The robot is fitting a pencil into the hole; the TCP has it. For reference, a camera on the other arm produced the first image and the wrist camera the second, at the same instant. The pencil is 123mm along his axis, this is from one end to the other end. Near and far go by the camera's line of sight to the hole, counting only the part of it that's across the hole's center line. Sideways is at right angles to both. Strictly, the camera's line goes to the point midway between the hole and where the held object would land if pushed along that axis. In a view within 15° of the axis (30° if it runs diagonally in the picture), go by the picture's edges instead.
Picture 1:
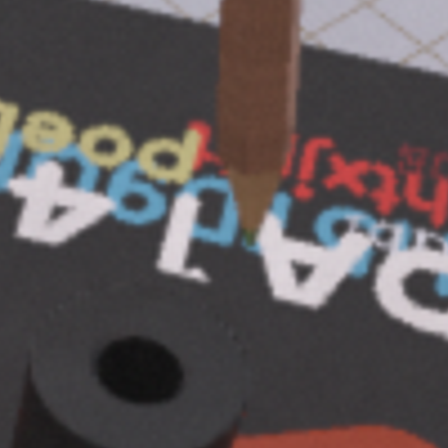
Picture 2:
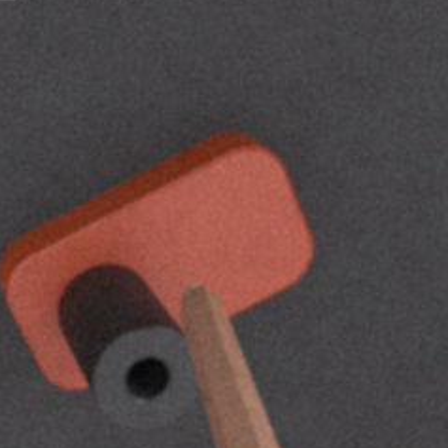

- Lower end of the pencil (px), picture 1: [250, 245]
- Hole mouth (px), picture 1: [140, 366]
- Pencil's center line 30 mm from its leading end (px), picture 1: [259, 42]
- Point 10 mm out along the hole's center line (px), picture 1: [156, 308]
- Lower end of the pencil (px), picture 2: [192, 283]
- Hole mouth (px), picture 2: [148, 380]
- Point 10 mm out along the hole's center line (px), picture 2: [160, 398]
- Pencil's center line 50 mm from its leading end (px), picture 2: [220, 368]
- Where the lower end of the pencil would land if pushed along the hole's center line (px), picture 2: [192, 283]
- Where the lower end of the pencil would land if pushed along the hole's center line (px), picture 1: [250, 246]
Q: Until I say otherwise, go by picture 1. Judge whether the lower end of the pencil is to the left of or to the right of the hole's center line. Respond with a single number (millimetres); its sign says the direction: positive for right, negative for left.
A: 7.9
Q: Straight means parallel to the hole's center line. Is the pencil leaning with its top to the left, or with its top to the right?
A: Top to the left
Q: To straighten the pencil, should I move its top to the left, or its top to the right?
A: Top to the right
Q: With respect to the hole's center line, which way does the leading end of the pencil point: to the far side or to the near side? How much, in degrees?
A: Near side, 1 deg
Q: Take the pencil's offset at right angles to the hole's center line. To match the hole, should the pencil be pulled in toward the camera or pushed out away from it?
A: Pulled in
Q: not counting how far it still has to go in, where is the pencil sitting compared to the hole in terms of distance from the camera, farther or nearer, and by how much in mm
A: farther, 21.4 mm
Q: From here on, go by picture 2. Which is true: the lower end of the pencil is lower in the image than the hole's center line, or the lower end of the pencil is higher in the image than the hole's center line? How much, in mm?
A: Higher, 21.4 mm
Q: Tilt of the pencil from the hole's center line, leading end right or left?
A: Right
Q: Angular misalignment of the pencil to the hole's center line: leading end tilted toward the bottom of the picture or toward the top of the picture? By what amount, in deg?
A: Down, 1 deg
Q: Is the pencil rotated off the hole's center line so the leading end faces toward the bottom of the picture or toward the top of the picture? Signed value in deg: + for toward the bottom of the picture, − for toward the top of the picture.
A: 1
